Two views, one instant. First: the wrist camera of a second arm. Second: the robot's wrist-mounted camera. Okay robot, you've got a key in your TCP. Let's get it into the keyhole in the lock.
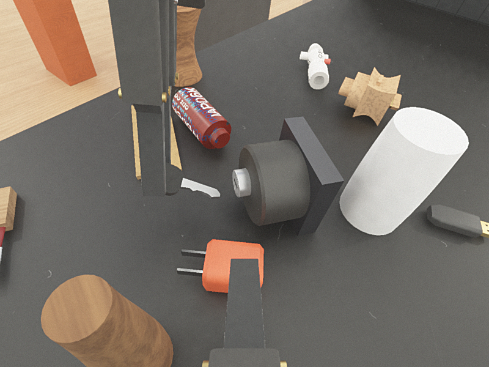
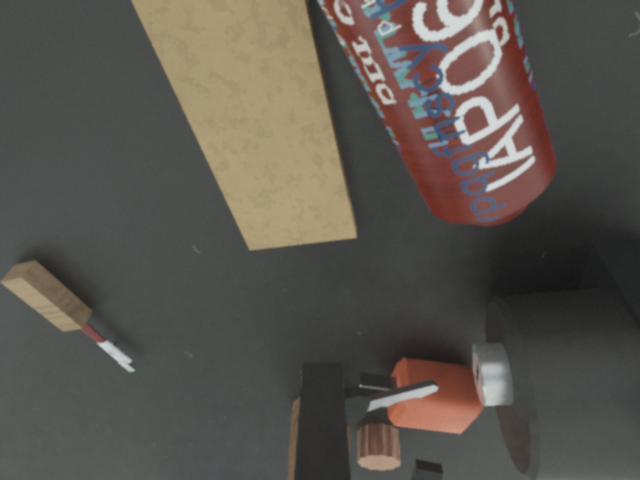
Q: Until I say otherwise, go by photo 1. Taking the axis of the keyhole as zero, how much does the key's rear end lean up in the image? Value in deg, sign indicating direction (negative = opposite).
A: 27.5
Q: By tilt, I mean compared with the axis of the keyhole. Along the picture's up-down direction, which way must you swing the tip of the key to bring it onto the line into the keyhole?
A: Upward
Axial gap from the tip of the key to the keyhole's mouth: 13.8 mm
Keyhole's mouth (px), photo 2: [477, 374]
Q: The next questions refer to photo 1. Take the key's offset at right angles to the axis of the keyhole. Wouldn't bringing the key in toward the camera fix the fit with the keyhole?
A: No
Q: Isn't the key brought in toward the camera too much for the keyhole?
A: Yes
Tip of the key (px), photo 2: [436, 386]
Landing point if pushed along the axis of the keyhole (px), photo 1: [238, 192]
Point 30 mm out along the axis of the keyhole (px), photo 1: [193, 190]
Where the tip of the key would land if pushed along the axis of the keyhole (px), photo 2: [476, 384]
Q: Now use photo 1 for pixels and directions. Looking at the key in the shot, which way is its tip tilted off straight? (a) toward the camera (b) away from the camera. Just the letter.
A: b
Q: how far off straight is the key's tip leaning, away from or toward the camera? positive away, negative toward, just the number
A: +6.6°
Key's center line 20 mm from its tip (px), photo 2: [385, 399]
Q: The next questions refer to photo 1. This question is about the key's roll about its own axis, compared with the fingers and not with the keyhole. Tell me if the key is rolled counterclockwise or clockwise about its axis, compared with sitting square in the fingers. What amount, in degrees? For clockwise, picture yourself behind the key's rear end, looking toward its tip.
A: 21.6° clockwise
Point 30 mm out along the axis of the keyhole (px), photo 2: [388, 378]
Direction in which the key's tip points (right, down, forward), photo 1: [0.90, 0.32, 0.30]
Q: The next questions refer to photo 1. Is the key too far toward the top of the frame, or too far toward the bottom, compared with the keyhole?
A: Too far toward the bottom
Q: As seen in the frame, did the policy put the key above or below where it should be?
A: Below
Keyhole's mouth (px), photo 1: [235, 183]
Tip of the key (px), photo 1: [219, 196]
